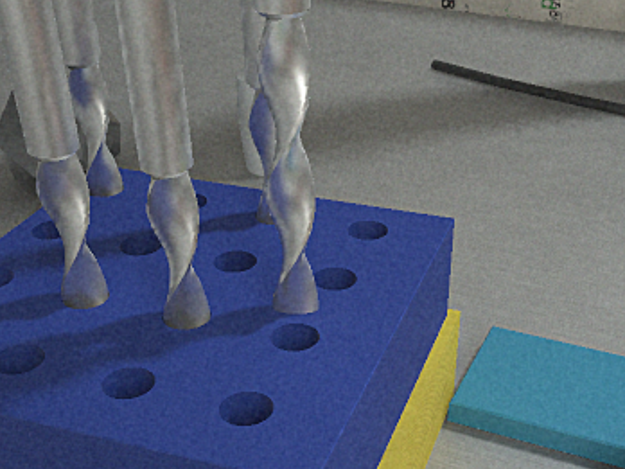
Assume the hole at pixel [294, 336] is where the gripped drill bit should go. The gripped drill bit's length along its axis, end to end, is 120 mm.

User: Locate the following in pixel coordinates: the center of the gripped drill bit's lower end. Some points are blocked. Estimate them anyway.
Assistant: (295, 308)

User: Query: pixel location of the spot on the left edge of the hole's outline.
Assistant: (270, 338)

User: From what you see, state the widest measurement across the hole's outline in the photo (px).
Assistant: 50 px

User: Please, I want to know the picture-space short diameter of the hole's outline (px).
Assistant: 28 px

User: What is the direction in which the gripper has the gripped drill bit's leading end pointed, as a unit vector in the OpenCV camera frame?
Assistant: [0.00, 0.79, 0.61]

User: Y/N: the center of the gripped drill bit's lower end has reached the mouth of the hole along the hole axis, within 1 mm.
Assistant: Yes

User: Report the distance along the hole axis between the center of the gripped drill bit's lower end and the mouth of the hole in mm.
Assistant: 0.1 mm

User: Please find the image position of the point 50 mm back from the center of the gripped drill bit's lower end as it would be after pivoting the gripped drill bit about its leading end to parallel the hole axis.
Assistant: (285, 96)

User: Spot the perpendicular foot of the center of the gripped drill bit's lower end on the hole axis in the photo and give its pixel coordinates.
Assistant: (294, 336)

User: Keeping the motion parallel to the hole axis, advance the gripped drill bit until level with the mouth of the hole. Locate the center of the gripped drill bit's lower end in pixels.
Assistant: (295, 308)

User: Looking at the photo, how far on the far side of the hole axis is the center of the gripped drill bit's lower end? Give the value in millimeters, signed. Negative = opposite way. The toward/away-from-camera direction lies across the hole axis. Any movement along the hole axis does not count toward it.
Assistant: +11.7

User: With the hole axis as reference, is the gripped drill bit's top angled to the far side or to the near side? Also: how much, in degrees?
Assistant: 0 degrees

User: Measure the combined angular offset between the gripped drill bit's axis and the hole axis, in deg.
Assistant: 0 degrees
